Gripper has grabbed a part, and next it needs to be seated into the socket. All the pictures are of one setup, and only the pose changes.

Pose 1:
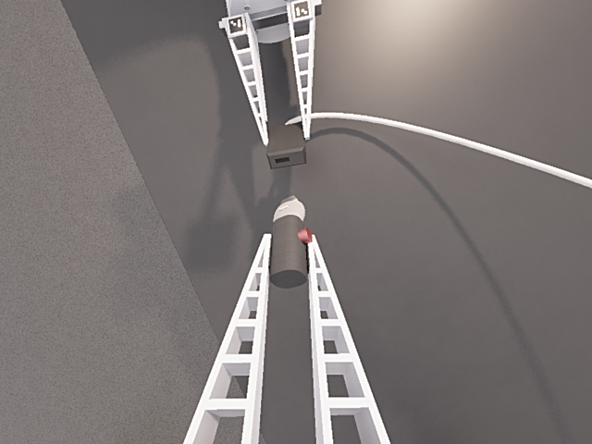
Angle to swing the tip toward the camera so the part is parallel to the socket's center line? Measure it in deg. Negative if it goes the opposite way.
0
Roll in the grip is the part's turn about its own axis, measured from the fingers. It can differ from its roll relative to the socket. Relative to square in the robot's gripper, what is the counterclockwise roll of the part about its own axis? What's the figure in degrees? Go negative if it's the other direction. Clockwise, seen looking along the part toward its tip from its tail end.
30
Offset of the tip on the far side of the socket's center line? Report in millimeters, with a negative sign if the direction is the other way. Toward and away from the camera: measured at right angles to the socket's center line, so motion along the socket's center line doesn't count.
2.0
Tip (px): (289, 198)
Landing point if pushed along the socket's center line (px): (289, 162)

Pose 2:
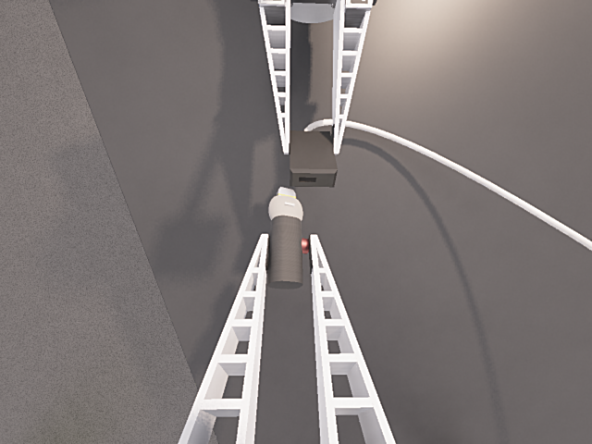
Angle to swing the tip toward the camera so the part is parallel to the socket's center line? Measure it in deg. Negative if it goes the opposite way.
-11
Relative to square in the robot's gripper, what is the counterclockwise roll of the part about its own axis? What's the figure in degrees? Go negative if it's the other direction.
-19
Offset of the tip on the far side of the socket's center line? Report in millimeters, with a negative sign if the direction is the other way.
2.2
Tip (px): (286, 189)
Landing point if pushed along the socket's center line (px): (286, 182)

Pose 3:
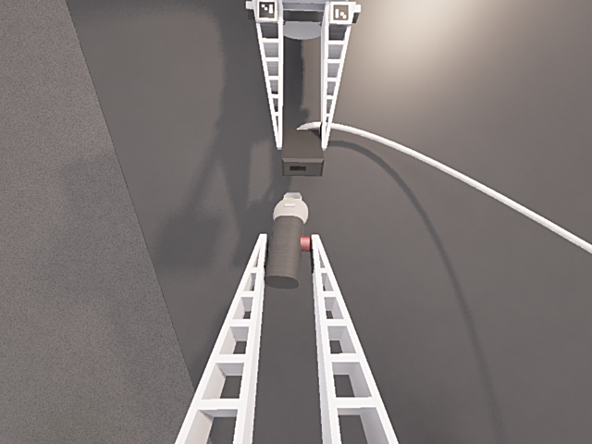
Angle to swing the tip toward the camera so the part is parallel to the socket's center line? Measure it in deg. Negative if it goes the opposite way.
-7
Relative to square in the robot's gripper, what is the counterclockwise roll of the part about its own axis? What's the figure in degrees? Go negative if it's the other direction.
7
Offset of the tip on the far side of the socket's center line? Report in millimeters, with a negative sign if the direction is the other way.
2.5
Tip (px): (293, 194)
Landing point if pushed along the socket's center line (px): (293, 171)

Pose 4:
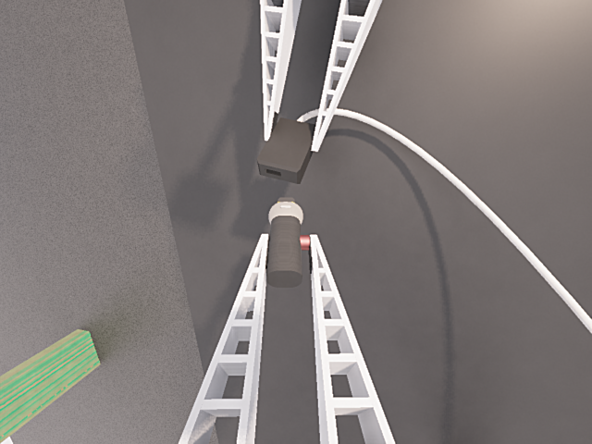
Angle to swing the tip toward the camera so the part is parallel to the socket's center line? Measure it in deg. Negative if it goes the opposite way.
19
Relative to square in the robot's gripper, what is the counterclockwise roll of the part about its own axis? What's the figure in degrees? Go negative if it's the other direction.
0
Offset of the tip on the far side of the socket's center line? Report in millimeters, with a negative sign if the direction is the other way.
2.9
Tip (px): (286, 198)
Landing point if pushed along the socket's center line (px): (292, 184)

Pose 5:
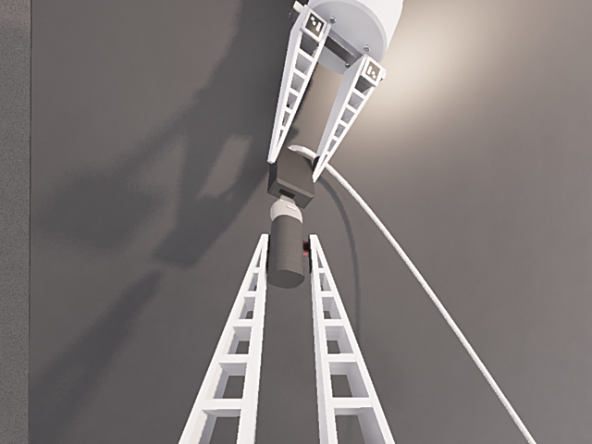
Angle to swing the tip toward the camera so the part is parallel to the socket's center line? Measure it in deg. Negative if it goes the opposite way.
0
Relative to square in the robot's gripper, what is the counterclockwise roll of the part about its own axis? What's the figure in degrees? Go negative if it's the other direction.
-29
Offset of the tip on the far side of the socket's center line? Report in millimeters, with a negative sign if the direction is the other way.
-0.1
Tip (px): (286, 198)
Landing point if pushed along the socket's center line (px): (286, 193)

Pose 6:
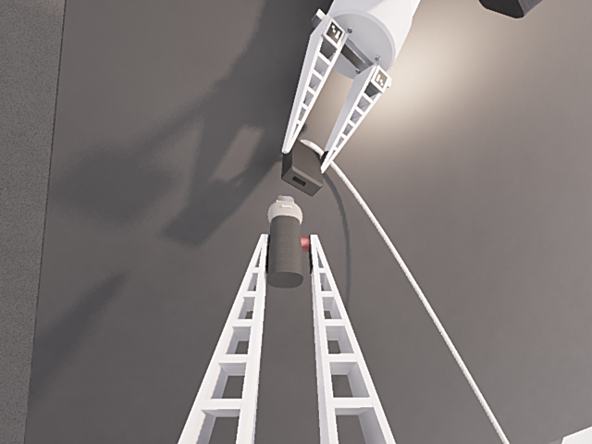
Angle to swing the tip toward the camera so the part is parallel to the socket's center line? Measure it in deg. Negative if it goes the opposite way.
-1
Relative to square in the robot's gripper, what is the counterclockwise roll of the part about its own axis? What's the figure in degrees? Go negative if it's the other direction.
-8
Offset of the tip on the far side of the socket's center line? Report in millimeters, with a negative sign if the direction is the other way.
-6.4
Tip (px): (285, 197)
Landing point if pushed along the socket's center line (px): (286, 174)

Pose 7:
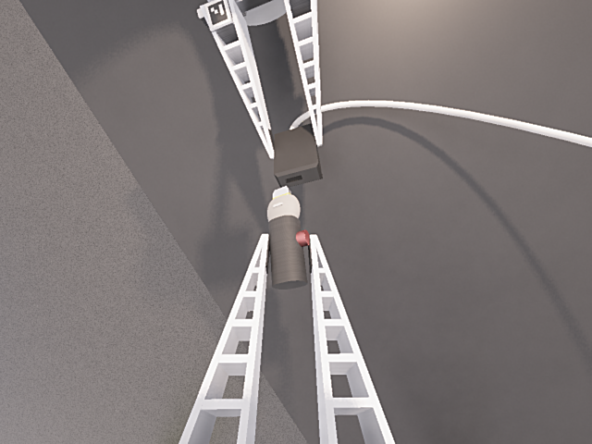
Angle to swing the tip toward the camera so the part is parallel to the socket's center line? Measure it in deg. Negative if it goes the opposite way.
-10
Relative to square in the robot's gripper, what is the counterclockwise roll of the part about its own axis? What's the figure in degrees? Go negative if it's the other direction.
27
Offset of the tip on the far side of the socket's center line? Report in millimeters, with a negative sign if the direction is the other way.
-1.8
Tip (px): (281, 189)
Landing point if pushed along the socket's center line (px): (281, 177)
